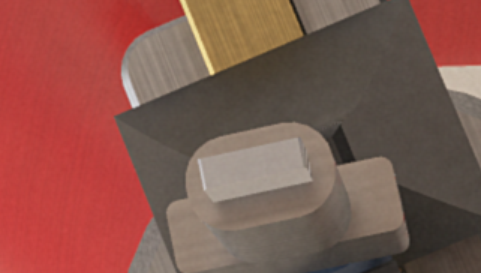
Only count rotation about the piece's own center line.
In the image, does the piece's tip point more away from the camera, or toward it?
Toward

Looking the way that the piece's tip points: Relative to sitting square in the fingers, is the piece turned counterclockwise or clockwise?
Counterclockwise

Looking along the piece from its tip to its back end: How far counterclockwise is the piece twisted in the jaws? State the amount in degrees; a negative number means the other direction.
-11

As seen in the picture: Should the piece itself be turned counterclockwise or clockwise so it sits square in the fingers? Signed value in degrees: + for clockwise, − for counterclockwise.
-11

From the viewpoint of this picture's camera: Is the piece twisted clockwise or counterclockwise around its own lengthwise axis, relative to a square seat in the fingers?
Clockwise
